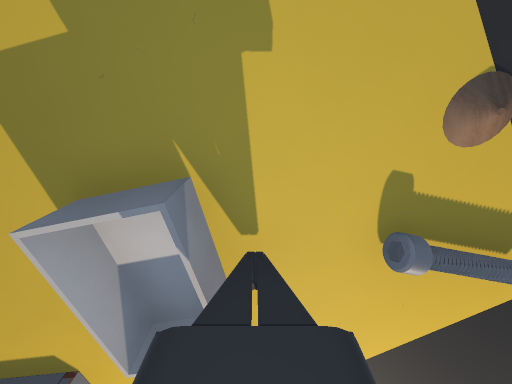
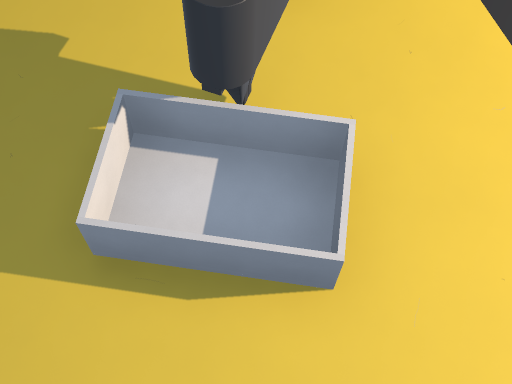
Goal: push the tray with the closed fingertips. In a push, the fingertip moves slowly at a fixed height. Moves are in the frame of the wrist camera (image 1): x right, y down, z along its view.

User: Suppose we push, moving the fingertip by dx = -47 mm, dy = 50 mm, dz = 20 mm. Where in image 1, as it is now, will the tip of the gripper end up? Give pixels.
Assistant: [205, 300]

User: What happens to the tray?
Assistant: It slides, and turns clockwise by about 30° (seen from above).

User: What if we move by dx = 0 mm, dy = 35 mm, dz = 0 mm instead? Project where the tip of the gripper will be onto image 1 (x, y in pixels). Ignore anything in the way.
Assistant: [255, 296]
